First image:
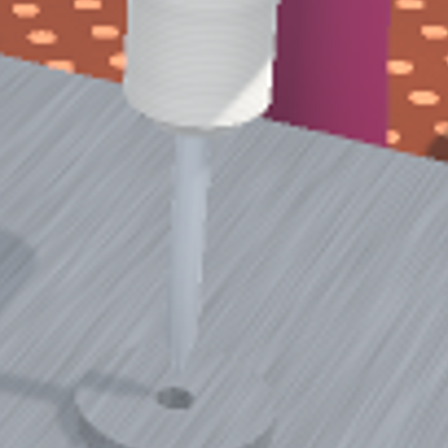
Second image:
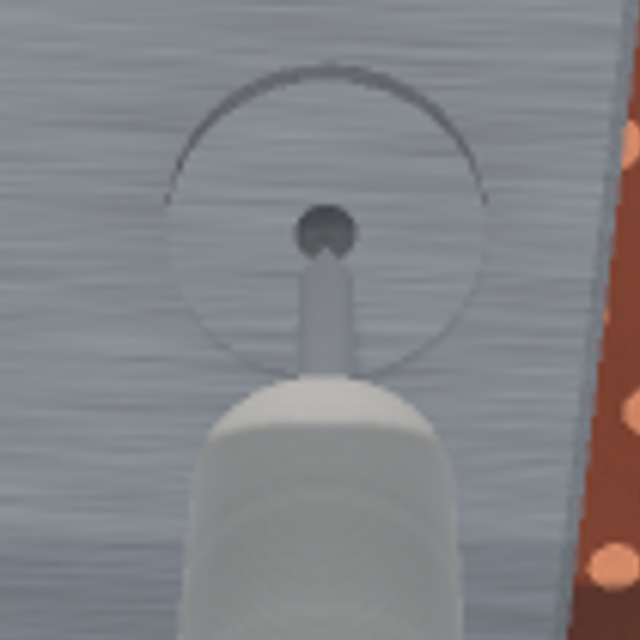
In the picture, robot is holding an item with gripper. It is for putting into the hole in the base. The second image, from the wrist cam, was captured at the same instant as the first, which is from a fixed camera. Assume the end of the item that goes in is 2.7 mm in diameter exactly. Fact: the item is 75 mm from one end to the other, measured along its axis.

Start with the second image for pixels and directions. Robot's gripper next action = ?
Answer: It's lined up and straight, so push it straight in.
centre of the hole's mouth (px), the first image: x=175, y=398
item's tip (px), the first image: x=177, y=375
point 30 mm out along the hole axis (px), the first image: x=194, y=85
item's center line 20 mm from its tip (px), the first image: x=191, y=167
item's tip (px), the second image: x=326, y=250
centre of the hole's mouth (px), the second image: x=326, y=233
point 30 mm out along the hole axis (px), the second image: x=330, y=506
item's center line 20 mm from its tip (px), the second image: x=323, y=425
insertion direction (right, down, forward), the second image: [0.00, -0.56, 0.83]
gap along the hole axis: 2.4 mm
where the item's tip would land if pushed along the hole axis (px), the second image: x=325, y=231
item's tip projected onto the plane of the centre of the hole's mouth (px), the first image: x=176, y=399
